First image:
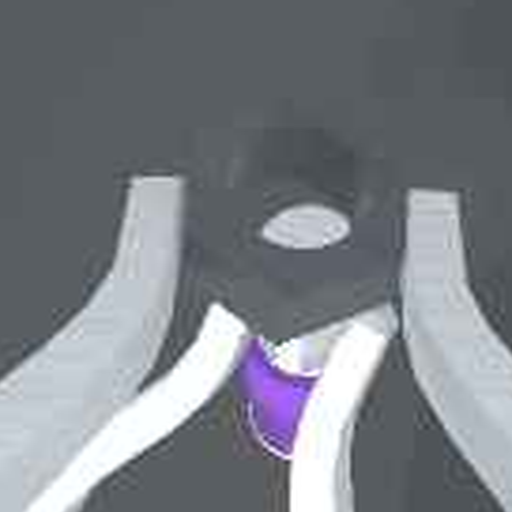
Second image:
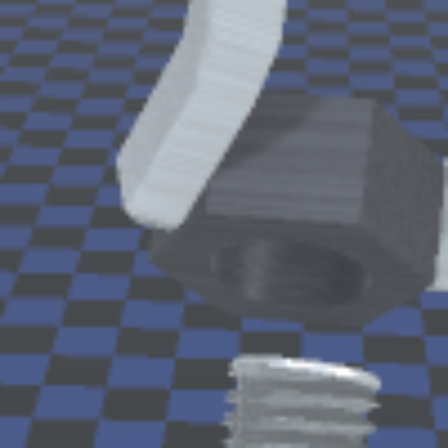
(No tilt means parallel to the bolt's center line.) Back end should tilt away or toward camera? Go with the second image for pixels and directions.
toward
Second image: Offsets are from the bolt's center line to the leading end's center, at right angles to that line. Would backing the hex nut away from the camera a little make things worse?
No
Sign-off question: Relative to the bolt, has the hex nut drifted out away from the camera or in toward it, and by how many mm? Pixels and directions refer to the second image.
In toward the camera, 1 mm
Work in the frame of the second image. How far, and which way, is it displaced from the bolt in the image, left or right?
3 mm left
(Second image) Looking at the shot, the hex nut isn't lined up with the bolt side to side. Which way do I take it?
Right
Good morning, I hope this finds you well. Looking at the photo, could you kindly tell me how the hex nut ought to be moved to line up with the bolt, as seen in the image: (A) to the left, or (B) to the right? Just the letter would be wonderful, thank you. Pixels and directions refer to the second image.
B
